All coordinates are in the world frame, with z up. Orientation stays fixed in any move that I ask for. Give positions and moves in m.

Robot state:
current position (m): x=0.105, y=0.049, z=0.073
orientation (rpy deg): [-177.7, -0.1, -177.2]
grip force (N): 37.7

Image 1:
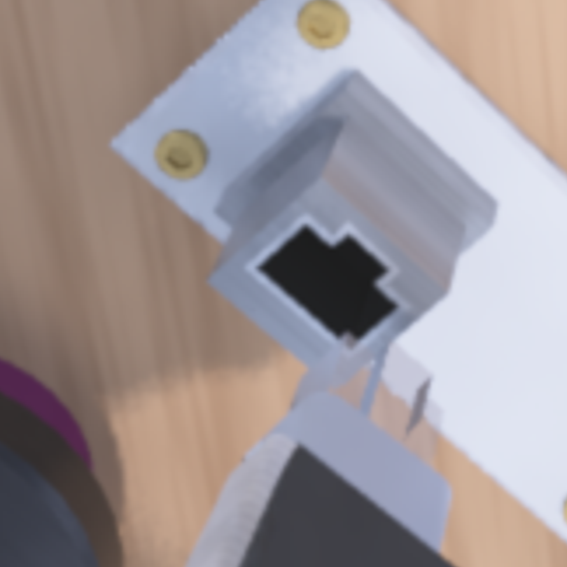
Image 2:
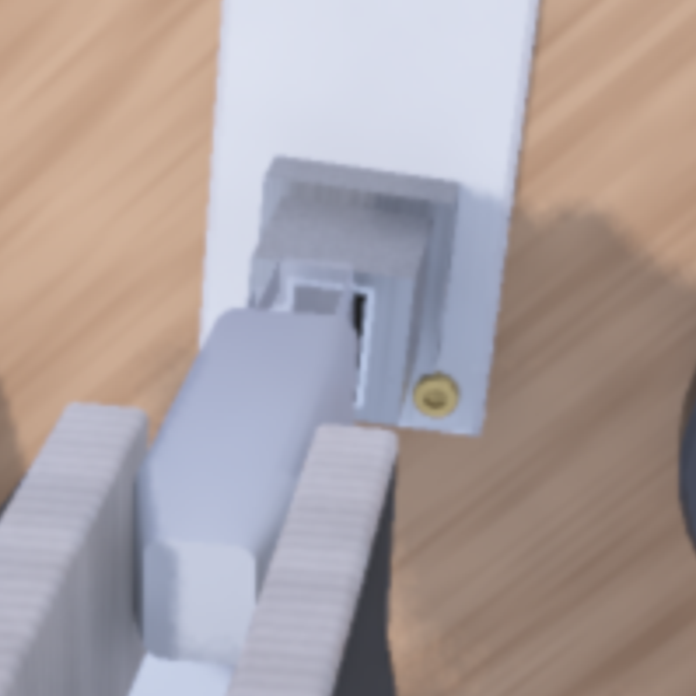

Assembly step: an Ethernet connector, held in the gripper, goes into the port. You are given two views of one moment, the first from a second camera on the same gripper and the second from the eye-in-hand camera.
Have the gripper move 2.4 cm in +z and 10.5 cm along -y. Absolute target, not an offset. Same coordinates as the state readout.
x=0.105, y=-0.056, z=0.097
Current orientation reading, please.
[-177.7, -0.1, -177.2]
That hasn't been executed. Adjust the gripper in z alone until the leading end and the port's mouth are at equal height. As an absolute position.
x=0.105, y=0.049, z=0.063
